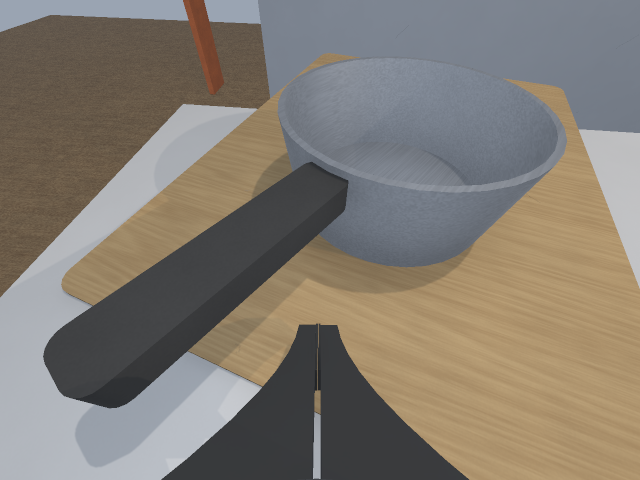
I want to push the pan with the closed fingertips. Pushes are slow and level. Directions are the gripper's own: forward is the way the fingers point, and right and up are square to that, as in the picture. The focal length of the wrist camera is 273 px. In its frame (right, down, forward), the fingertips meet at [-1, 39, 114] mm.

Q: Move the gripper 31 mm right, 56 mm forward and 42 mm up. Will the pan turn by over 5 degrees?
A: No.

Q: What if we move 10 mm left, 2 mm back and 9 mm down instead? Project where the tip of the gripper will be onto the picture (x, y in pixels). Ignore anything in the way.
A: [293, 353]

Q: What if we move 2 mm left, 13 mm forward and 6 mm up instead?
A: [314, 304]

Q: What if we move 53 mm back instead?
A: [316, 463]

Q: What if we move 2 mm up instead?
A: [317, 328]
